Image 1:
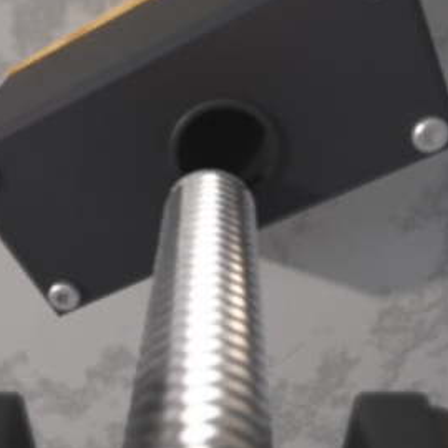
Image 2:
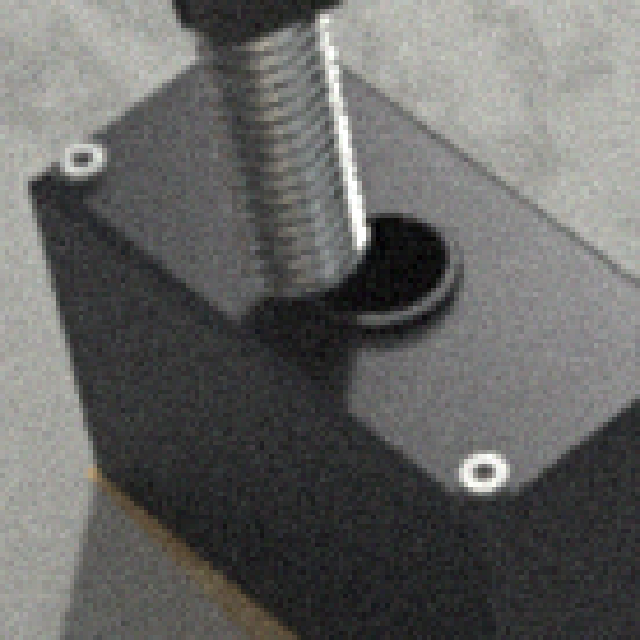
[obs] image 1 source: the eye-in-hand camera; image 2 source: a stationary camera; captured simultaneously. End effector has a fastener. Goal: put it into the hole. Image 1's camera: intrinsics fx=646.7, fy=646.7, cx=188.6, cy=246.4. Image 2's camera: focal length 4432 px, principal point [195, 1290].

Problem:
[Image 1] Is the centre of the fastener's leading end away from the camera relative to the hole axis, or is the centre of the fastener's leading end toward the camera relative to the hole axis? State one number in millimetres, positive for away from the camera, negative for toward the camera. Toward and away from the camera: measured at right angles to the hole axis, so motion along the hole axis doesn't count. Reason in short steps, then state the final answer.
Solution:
Image 1: leading end at [210, 208], hole at [224, 153]
Image 2: leading end at [301, 252], hole at [382, 264]
Let g be the gap along the axis, d the offset away from image 1's camera, and s the offset to the right in image 1
s ≈ -3.3 mm
In image 1 it looks 9.2 mm out along the axis: 0.38 g + 0.92 d + 0.03 s = 9.2
In image 2 it looks 2.9 mm out along the axis: 0.69 g - 0.17 d - 0.7 s = 2.9
Solving: g = 3.0 mm, d = 8.9 mm
=> 8.9

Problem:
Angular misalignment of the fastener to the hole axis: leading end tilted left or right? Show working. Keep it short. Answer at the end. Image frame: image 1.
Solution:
Leading end at [210, 208]
50 mm back along its center line: [199, 415]
If it were straight, that would be at [223, 415]
The difference has a component of 23.7 px left
At about 9.07 px/mm, that's 23.7 / 9.07 = 2.6 mm
Its back end leans asin(2.6 / 50) = 3° that way, so its leading end points right
=> right

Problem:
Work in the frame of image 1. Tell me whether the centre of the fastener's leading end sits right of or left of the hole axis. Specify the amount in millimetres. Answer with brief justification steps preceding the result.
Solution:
Leading end at [210, 208], hole at [224, 153]
Gap along the axis ≈ 3.2 mm
Pushed straight in, it lands at [209, 200]
Its miss has a component of 18.3 px left
Scale that way ≈ 5.64 px/mm
Offset = 18.3 / 5.64 = 3.2 mm
=> 3.2 mm left
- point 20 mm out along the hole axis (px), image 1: [230, 205]
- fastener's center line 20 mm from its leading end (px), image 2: [278, 126]
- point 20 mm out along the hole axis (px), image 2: [363, 144]
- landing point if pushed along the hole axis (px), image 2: [304, 271]
